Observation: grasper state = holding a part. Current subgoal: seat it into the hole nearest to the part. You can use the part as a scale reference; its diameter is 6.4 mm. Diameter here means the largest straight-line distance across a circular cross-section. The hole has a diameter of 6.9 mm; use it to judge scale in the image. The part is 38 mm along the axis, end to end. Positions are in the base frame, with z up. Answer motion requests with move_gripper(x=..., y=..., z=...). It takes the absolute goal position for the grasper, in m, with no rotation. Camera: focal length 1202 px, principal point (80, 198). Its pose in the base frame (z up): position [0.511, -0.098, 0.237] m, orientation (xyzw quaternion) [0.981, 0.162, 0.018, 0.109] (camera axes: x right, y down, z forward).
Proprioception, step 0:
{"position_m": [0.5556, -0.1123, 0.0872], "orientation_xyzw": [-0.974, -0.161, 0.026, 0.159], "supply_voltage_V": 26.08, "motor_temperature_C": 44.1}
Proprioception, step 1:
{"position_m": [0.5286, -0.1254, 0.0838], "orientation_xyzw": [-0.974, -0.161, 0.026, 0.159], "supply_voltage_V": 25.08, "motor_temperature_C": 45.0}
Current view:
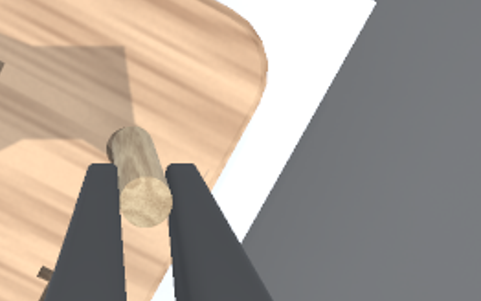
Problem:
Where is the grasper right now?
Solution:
[0.5286, -0.1254, 0.0838]

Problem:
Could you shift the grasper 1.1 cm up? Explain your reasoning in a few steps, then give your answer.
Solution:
Now at [0.5286, -0.1254, 0.0838]
Move by [0.0000, 0.0000, 0.0110]
x: 0.5286 + 0.0000 = 0.5286
y: -0.1254 + 0.0000 = -0.1254
z: 0.0838 + 0.0110 = 0.0948
Answer: move_gripper(x=0.5286, y=-0.1254, z=0.0948)

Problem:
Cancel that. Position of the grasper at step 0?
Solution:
[0.5556, -0.1123, 0.0872]

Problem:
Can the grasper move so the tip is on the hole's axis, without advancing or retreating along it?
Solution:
move_gripper(x=0.5282, y=-0.1260, z=0.0838)
